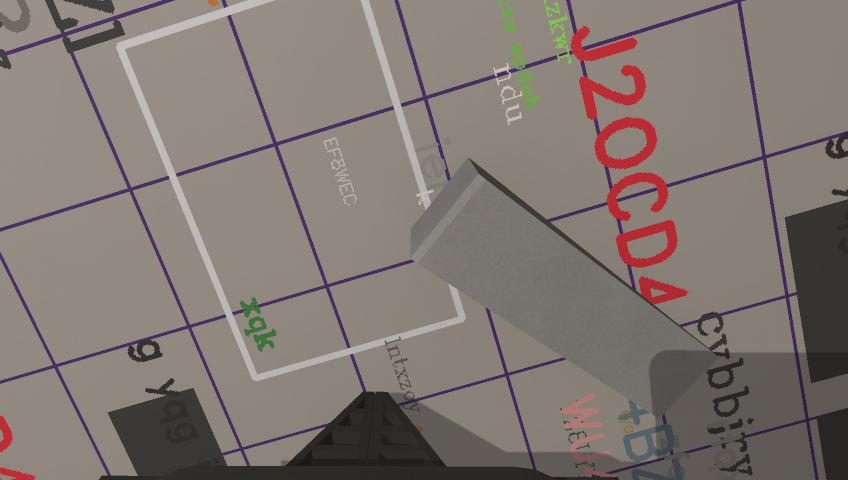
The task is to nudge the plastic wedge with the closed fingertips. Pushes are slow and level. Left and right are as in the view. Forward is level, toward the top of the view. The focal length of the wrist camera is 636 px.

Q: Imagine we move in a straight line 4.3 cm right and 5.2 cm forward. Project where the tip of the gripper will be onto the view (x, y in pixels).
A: (541, 212)

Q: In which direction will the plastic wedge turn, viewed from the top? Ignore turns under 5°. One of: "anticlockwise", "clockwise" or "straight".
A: clockwise

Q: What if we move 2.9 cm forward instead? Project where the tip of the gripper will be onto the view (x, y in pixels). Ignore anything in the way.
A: (372, 297)
